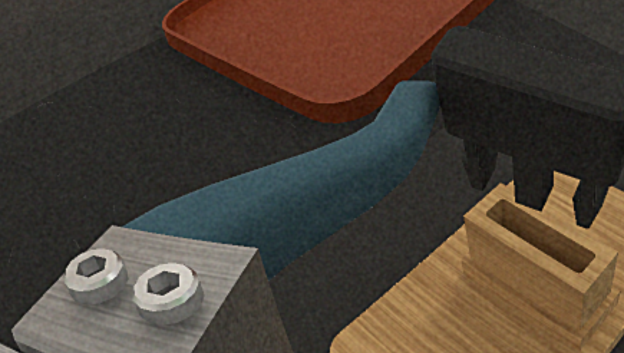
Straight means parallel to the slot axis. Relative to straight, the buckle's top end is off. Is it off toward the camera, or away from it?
toward
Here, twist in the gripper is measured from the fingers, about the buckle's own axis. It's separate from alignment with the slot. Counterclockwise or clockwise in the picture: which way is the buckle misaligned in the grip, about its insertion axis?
clockwise
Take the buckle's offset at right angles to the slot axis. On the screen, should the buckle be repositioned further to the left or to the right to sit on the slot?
It should be repositioned further to the right.
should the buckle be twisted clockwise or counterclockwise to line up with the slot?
clockwise
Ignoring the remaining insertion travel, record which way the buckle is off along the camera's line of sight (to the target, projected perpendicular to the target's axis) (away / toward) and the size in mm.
Toward, 8 mm
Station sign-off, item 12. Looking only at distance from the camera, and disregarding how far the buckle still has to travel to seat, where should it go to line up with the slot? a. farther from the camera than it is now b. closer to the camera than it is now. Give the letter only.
a
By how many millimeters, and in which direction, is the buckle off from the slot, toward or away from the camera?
8 mm toward the camera
